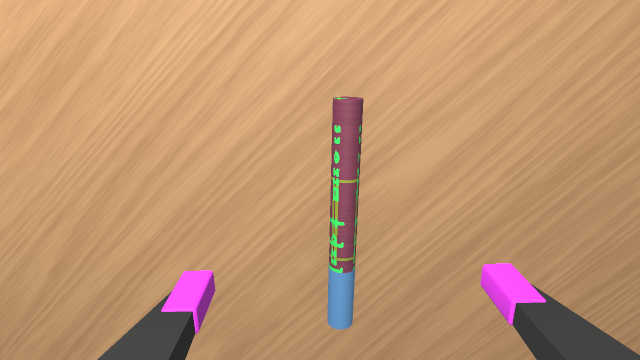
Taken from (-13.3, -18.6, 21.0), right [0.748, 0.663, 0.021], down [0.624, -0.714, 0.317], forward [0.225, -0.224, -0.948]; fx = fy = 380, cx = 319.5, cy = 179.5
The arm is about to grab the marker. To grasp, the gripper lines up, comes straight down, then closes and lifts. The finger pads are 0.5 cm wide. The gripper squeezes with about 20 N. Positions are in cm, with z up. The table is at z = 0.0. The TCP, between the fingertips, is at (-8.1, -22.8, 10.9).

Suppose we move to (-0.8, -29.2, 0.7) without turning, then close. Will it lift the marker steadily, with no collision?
Yes

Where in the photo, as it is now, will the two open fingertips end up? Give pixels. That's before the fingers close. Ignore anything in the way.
(285, 319) and (412, 316)

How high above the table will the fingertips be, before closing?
0.7 cm

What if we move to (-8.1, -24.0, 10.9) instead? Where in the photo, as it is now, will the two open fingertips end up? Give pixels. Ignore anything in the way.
(191, 307) and (451, 300)

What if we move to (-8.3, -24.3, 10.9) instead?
(180, 306) and (440, 300)

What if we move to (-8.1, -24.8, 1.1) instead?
(235, 204) and (381, 201)

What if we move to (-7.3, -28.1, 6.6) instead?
(181, 314) and (364, 309)

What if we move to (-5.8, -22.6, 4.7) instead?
(287, 230) and (460, 226)

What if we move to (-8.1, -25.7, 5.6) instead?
(204, 256) and (384, 252)

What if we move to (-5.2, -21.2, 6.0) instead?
(318, 229) and (504, 225)
